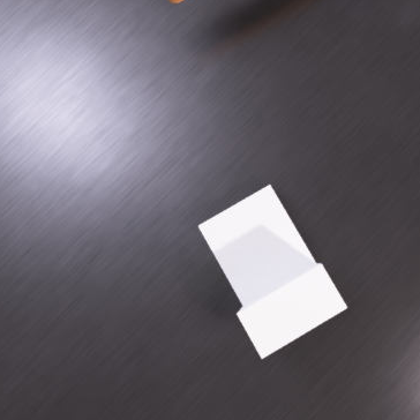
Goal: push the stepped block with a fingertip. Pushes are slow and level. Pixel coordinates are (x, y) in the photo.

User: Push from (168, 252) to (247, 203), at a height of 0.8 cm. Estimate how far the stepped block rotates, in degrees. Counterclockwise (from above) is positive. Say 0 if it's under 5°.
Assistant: -32
